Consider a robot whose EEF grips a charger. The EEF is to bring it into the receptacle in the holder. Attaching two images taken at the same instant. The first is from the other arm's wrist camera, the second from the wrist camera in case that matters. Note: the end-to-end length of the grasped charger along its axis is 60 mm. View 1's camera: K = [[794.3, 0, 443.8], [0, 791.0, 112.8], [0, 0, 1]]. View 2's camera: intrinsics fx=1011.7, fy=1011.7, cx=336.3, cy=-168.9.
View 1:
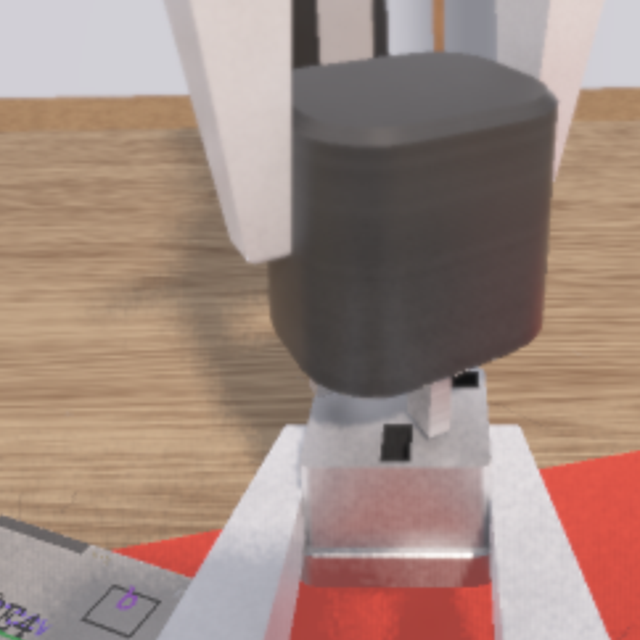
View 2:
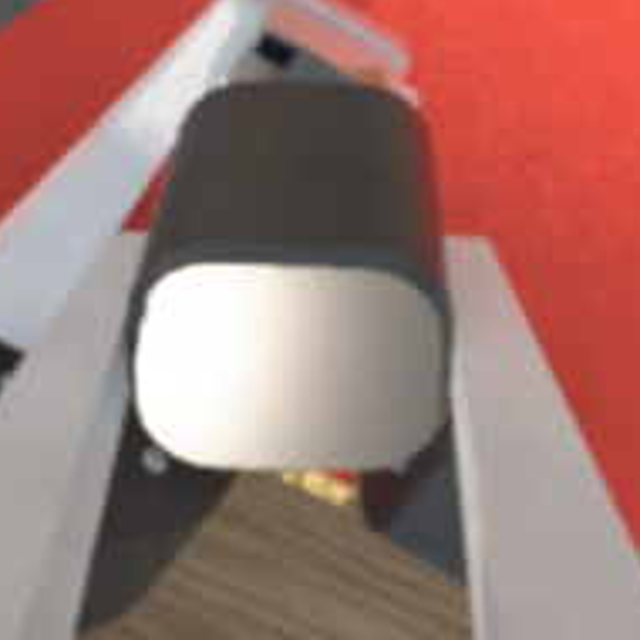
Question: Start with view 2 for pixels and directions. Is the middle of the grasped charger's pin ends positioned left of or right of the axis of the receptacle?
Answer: Right
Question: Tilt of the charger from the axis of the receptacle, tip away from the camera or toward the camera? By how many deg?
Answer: Toward, 1°
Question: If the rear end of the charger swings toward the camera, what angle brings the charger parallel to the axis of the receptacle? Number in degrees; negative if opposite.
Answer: 1
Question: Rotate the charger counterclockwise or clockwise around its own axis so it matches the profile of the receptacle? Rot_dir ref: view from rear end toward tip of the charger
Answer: Clockwise
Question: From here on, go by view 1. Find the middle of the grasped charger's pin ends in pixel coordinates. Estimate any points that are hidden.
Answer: [406, 397]
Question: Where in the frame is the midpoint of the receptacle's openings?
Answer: [399, 412]
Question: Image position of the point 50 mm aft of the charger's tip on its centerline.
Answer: [408, 141]
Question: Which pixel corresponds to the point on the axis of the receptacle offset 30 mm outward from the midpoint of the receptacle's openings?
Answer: [395, 265]
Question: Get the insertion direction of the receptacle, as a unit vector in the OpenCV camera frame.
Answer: [0.00, 0.95, 0.32]
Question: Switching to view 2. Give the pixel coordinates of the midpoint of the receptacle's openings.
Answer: [298, 117]
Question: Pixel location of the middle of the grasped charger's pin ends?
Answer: [309, 118]
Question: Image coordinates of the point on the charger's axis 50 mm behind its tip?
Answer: [293, 316]
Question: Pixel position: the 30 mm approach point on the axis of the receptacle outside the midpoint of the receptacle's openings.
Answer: [285, 218]
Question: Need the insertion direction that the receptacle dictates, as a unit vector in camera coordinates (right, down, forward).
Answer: [0.03, -0.28, 0.96]
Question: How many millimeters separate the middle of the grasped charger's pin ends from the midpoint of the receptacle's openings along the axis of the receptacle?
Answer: 1.7 mm
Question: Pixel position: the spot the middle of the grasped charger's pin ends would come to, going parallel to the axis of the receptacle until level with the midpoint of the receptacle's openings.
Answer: [309, 113]
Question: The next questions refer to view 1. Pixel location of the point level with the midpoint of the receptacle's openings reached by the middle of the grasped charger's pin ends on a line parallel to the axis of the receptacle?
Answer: [407, 405]
